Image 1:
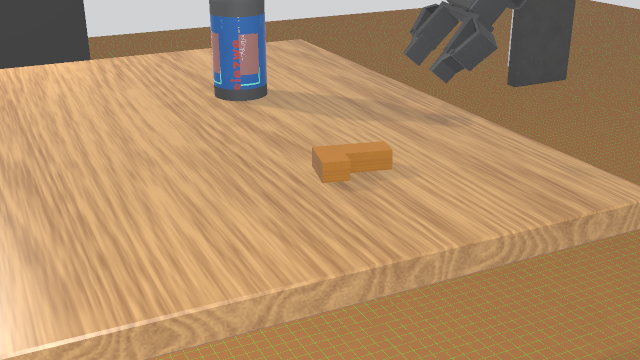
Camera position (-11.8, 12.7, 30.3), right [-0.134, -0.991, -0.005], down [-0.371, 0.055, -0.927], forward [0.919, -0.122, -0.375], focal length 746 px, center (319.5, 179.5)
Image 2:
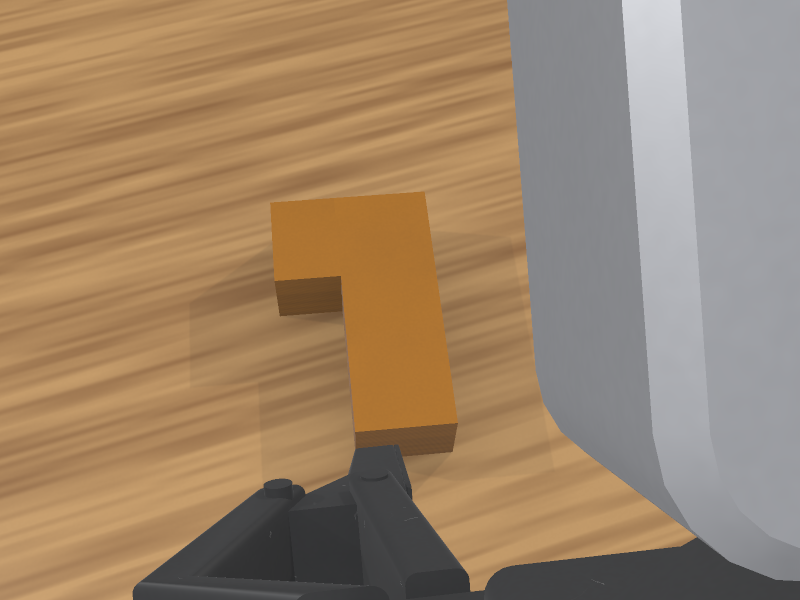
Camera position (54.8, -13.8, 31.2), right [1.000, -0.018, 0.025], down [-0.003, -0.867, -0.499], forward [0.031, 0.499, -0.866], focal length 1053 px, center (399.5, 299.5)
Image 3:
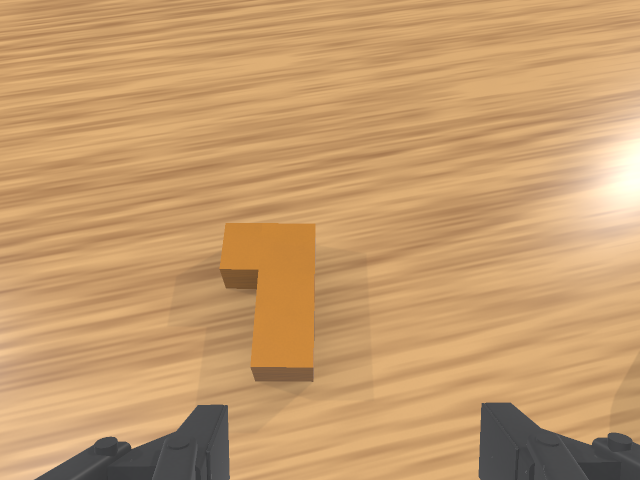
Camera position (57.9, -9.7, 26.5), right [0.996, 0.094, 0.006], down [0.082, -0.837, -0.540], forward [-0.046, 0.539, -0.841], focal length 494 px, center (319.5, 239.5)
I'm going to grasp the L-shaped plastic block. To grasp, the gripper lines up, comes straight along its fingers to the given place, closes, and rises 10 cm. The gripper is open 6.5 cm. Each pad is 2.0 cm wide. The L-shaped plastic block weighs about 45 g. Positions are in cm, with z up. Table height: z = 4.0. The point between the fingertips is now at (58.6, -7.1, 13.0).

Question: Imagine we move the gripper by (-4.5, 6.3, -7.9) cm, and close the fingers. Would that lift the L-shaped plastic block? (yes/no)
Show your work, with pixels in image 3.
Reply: Open fingertips: (184, 322) and (323, 321)
Their height above the table: 1.1 cm
Way in: clear.
The fingers overlap it by 2.1 cm from their tips.
Width at the pads: 2.9 cm
Once gripped, the pads press on it head-on.
Weight: about 45 g
Center of mass: (277, 289)
The pads can hold that.
Answer: yes
